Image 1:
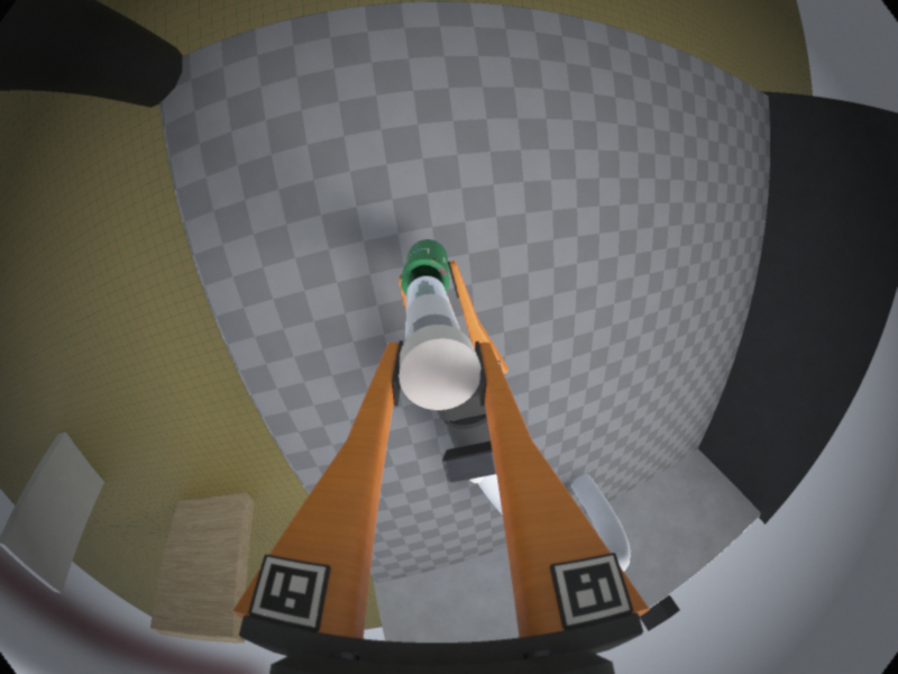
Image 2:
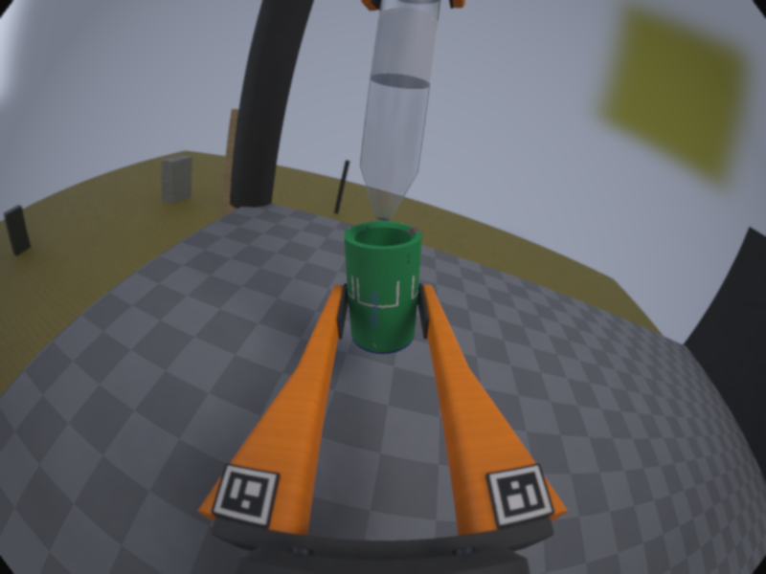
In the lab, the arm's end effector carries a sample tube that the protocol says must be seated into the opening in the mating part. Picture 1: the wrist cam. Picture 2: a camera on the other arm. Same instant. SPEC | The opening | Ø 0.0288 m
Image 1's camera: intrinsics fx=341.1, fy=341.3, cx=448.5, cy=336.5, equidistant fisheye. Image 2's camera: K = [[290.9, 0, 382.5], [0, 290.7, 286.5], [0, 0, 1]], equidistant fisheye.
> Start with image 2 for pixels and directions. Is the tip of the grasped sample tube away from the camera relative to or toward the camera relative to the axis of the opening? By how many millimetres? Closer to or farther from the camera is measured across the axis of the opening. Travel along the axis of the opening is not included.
0.0 mm
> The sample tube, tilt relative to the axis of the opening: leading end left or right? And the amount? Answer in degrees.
Left, 6.6°
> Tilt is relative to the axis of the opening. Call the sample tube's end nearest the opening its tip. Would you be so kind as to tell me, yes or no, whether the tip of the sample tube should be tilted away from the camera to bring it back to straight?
Yes
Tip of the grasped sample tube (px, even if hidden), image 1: (424, 286)
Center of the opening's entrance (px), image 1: (424, 282)
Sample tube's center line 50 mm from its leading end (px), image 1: (428, 307)
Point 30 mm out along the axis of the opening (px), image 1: (423, 298)
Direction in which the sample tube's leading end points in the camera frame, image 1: [-0.11, -0.40, 0.91]
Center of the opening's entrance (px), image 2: (382, 233)
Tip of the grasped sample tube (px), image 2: (382, 219)
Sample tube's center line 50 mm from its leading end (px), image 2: (395, 117)
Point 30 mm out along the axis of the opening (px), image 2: (383, 173)
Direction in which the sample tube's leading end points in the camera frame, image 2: [-0.12, 0.89, 0.44]
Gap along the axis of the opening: 7.4 mm
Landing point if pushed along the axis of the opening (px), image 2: (382, 233)
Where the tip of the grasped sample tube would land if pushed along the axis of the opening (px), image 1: (424, 282)
